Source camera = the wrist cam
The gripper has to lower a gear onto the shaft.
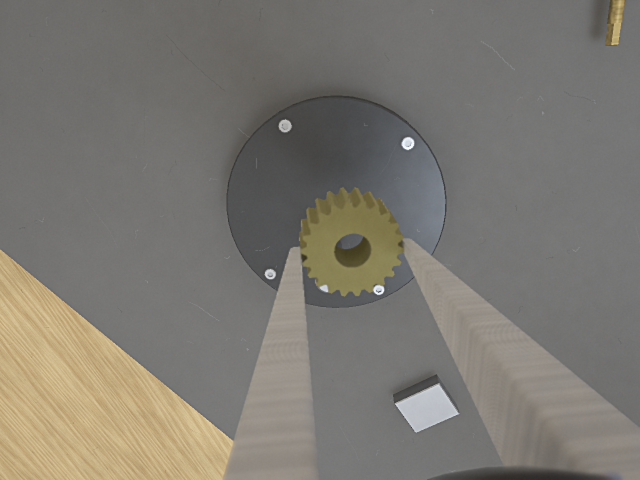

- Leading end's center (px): (346, 233)
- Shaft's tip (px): (327, 283)
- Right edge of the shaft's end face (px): (337, 283)
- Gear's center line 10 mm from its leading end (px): (350, 242)
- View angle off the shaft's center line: 27 deg
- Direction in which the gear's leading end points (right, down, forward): [-0.07, -0.39, 0.92]
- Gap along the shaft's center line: 18.9 mm
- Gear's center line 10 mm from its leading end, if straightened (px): (346, 242)
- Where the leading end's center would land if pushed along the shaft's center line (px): (347, 218)
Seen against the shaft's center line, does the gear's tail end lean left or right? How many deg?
7 deg right
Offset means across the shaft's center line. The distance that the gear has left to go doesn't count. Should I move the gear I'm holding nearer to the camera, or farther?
I should move it farther.
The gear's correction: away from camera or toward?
Away from the camera.
